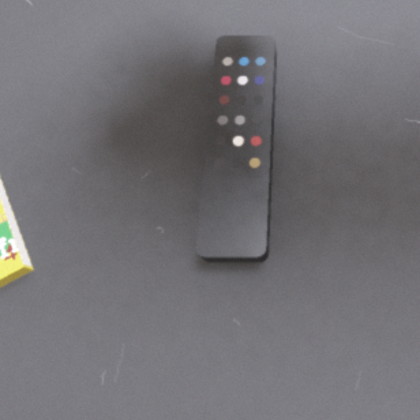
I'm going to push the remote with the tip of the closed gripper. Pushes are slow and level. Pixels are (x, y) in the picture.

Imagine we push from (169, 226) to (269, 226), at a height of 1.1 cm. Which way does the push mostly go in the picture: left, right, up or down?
right

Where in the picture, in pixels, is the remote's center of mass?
(240, 141)

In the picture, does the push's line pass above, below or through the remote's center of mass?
Below it

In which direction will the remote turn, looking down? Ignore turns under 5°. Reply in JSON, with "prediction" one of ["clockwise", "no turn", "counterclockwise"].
{"prediction": "counterclockwise"}
